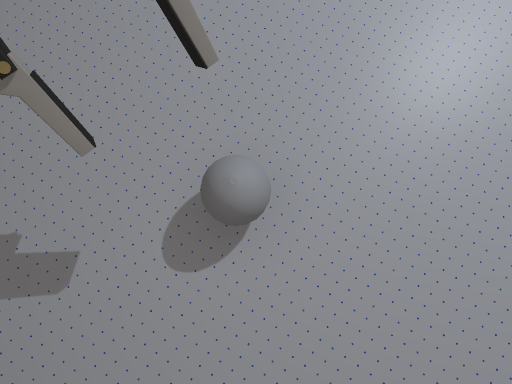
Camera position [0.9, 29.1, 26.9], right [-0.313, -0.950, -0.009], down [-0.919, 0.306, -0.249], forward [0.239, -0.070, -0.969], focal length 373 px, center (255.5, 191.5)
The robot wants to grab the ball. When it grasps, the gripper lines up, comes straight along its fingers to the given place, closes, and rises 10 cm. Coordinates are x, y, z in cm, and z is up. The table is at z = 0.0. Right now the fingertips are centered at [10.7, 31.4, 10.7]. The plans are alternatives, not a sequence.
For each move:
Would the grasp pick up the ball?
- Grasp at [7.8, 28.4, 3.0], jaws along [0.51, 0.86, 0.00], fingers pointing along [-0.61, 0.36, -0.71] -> Yes.
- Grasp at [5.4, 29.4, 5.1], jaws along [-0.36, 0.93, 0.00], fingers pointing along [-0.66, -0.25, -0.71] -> No.
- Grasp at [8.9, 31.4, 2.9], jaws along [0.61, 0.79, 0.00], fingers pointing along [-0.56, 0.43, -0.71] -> No.
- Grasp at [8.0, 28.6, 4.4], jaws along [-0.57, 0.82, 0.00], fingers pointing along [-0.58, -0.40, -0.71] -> No.
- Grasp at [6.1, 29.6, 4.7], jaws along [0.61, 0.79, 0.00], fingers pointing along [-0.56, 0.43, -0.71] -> No.
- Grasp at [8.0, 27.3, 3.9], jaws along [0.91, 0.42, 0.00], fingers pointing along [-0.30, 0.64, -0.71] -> No.
